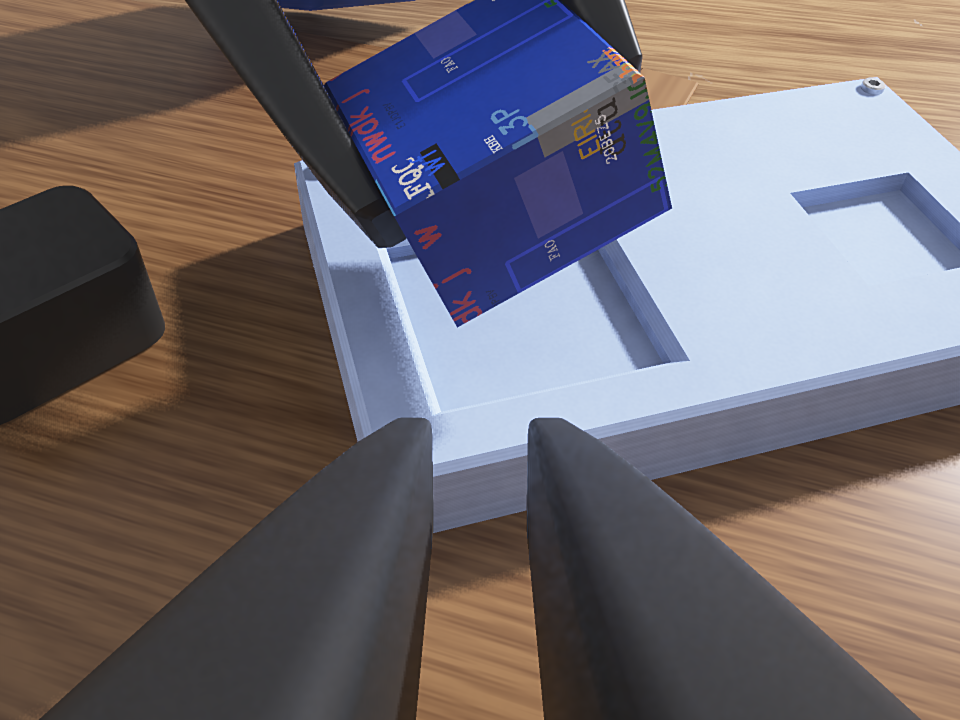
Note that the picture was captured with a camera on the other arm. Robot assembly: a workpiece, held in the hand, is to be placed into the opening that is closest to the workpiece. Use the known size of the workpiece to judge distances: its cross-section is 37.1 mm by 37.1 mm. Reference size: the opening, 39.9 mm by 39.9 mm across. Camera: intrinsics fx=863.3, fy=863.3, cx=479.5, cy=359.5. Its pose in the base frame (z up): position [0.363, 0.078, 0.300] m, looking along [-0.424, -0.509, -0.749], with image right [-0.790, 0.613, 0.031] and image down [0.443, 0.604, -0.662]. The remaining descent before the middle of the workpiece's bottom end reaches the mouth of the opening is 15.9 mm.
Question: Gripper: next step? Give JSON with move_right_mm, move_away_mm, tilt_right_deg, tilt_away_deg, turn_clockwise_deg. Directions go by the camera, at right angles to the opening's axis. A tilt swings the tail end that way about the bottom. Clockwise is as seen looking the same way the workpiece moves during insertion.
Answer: {"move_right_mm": 2.1, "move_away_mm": -4.9, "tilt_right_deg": 20, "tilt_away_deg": 7, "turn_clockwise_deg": 5}
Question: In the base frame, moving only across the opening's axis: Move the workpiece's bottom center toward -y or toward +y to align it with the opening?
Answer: +y
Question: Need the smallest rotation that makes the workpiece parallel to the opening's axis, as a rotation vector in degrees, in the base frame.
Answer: [-9, -19, 0]
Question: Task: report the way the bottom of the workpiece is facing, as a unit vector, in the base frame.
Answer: [-0.32, 0.15, -0.93]
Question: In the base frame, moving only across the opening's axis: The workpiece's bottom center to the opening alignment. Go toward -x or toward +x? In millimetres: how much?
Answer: 1.8 mm +x
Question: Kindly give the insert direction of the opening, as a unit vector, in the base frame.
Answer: [0.00, 0.00, -1.00]
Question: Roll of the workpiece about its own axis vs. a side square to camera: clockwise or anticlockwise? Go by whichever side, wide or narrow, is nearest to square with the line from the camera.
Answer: Anticlockwise
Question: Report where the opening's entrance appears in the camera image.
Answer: (521, 294)
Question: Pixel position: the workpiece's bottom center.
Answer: (517, 203)
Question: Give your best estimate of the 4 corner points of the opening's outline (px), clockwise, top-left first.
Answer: (385, 240), (586, 207), (673, 354), (440, 403)
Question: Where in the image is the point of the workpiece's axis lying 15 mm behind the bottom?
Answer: (489, 134)
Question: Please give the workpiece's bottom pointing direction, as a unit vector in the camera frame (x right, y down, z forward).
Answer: [0.32, 0.57, 0.76]
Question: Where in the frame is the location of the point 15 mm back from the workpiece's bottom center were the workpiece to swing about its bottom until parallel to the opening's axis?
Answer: (523, 125)
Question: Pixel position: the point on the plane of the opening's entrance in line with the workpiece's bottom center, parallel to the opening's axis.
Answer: (511, 274)
